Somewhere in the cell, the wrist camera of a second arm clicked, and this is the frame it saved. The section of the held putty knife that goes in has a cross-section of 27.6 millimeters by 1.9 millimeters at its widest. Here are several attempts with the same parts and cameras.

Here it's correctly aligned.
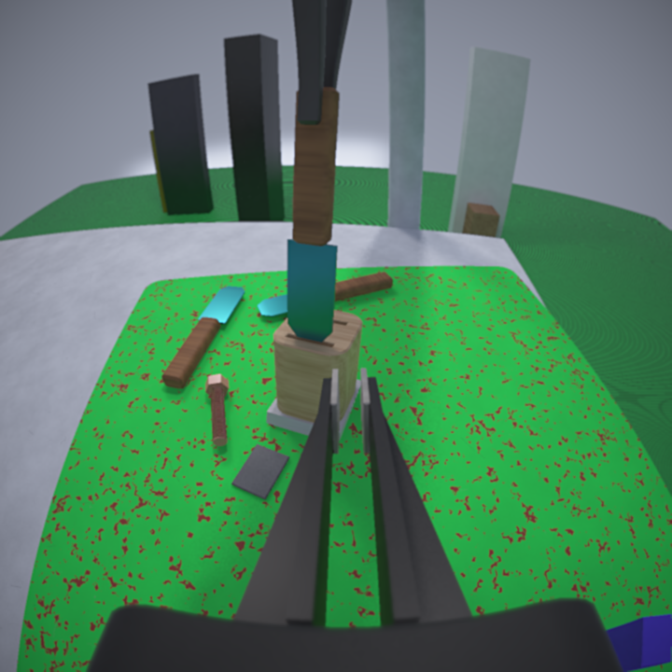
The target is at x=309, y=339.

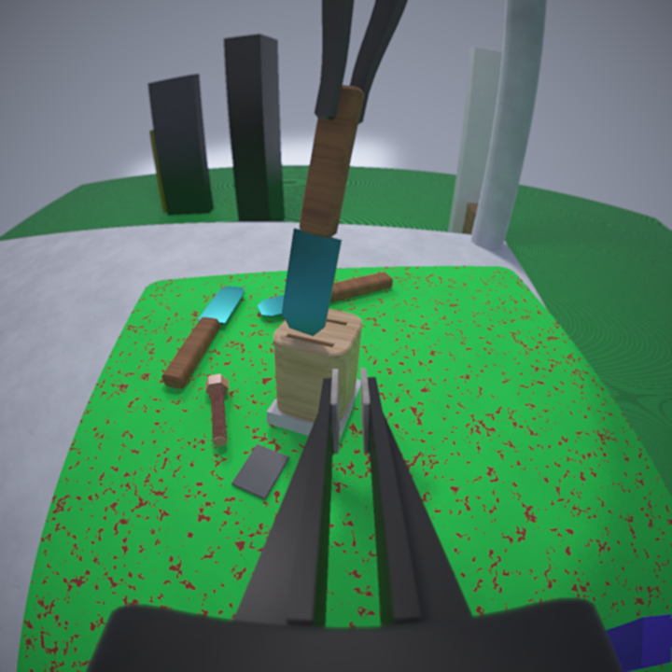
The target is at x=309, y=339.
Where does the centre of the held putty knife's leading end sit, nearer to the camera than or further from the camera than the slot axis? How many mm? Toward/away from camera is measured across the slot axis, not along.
1.7 mm further

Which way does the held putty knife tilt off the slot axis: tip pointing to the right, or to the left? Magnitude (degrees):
7 deg left

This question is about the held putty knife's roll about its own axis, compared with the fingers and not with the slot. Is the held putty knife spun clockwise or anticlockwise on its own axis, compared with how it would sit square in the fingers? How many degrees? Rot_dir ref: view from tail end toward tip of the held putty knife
18 deg anticlockwise
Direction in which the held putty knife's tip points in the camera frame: [-0.18, 0.87, 0.46]

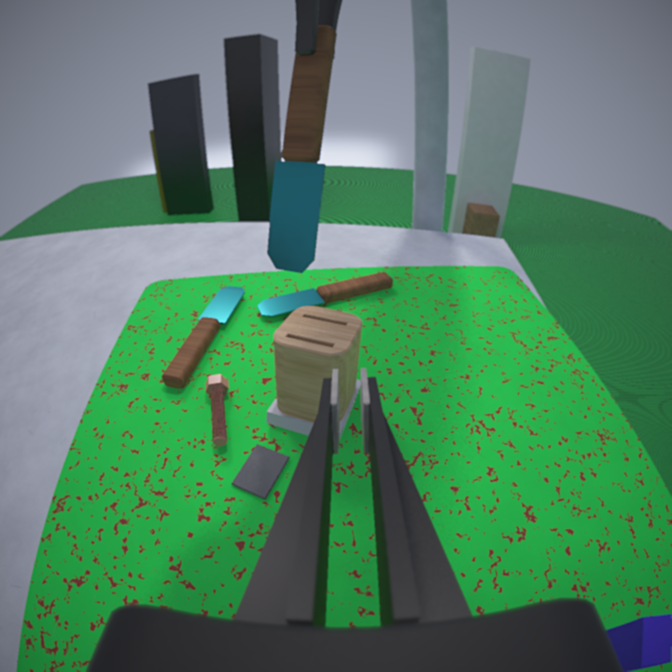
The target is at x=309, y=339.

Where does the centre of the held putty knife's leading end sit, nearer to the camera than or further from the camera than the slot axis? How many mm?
4.1 mm further

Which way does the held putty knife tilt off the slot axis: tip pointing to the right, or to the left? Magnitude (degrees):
5 deg left

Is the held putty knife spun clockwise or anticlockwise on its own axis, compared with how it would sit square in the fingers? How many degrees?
7 deg anticlockwise
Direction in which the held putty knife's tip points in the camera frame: [-0.12, 0.93, 0.36]

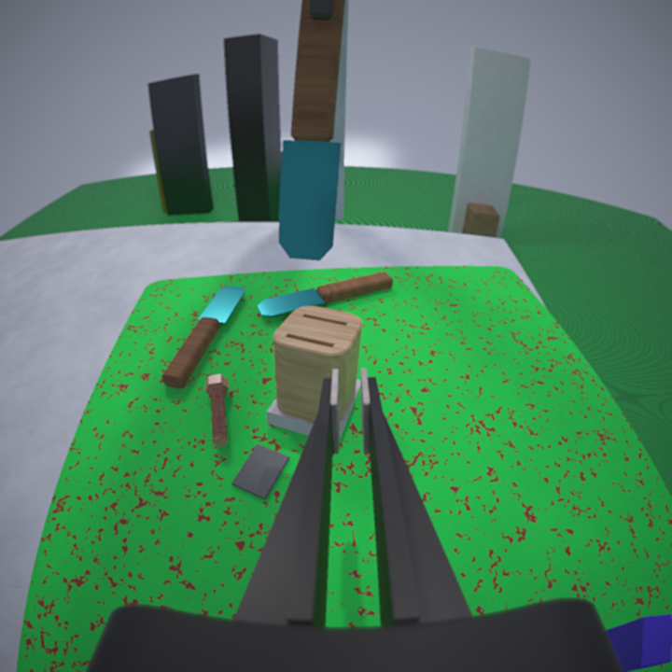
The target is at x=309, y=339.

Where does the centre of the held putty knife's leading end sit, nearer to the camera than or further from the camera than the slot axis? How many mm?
7.2 mm nearer

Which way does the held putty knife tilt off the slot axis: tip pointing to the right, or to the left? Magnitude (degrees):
2 deg left

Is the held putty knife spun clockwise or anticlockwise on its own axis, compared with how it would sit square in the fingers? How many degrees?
6 deg clockwise
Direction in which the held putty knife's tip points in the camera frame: [-0.08, 0.88, 0.47]

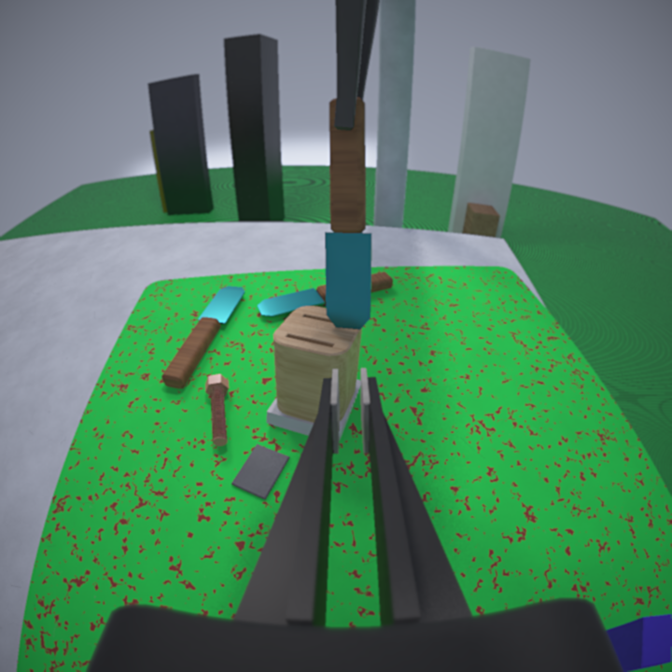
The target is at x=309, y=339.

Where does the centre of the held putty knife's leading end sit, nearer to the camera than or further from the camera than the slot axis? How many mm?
13.7 mm further

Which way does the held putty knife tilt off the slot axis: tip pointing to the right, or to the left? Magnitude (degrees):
4 deg right

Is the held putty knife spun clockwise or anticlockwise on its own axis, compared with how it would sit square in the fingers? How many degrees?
2 deg clockwise
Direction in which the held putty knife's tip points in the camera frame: [0.01, 0.93, 0.37]

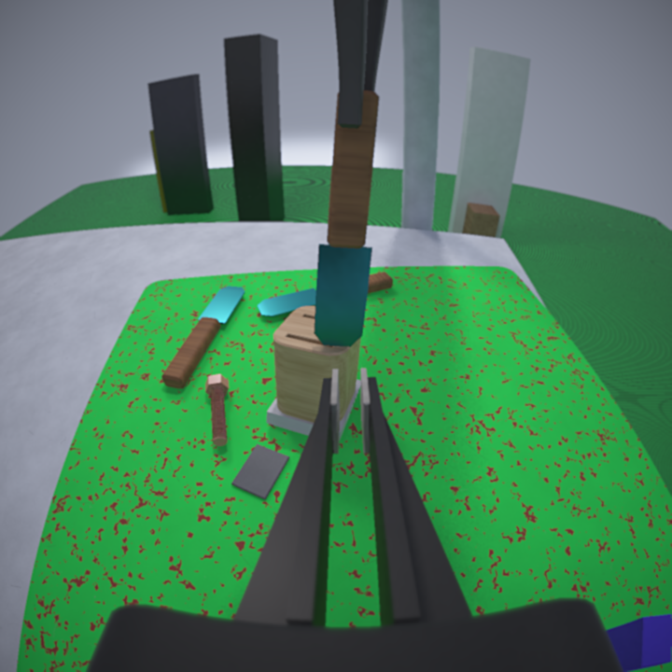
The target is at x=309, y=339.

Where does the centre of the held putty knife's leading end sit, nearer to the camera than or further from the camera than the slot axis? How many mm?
5.8 mm nearer

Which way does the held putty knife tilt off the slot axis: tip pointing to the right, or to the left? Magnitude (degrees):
1 deg left

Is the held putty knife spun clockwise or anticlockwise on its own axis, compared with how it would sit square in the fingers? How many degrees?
19 deg anticlockwise
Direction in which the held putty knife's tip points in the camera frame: [-0.07, 0.88, 0.48]

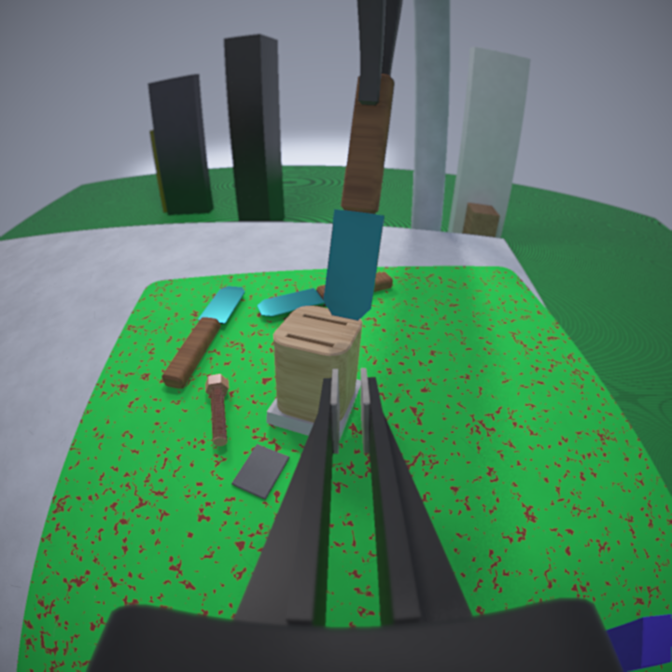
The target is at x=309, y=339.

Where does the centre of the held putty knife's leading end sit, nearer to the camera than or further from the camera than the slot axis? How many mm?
2.2 mm nearer

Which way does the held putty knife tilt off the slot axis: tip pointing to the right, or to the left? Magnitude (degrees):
4 deg left

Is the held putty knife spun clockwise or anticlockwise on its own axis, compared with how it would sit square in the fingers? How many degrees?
0 deg
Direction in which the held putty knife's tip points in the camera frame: [-0.12, 0.94, 0.31]

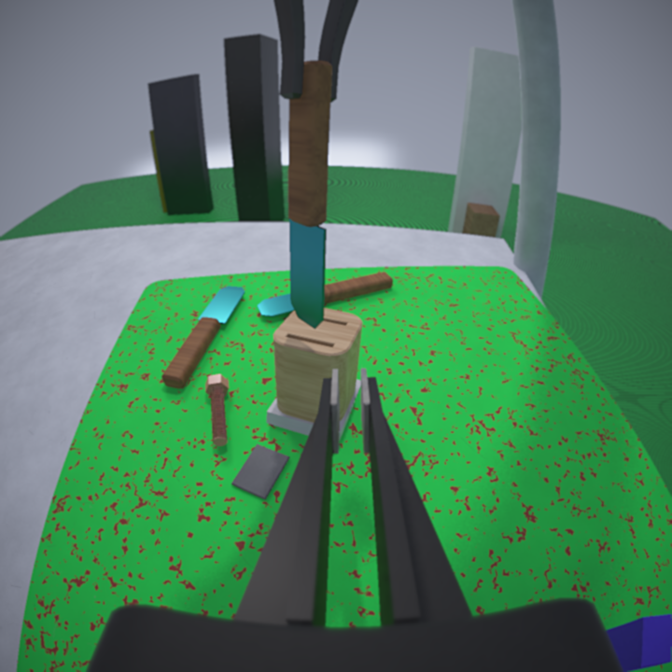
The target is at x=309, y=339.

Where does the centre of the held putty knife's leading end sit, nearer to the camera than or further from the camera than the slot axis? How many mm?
1.3 mm nearer

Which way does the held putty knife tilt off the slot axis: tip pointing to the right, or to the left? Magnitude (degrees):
1 deg right

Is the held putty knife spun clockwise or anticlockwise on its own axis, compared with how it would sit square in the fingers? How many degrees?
0 deg
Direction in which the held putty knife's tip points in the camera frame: [-0.04, 0.82, 0.57]
